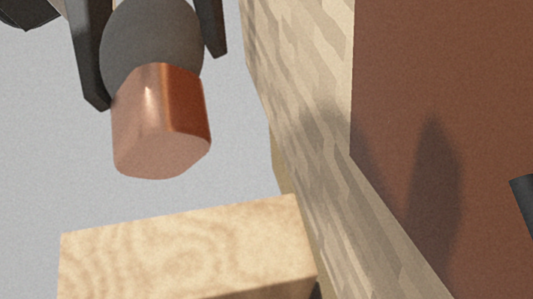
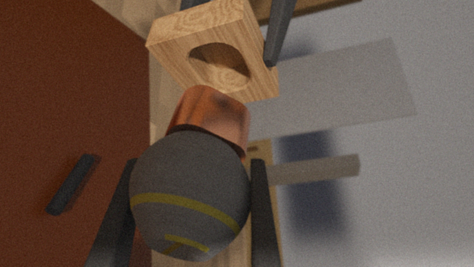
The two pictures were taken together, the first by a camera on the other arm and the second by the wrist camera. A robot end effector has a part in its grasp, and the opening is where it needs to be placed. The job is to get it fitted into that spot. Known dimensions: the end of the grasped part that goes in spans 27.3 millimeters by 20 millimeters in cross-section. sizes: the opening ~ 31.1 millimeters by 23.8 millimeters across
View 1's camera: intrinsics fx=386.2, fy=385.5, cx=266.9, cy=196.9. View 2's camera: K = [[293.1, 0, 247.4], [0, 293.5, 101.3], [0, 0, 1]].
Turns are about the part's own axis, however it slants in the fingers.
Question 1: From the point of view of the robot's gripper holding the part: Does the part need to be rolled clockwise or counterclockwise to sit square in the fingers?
Counterclockwise
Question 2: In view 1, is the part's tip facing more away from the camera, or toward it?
Toward
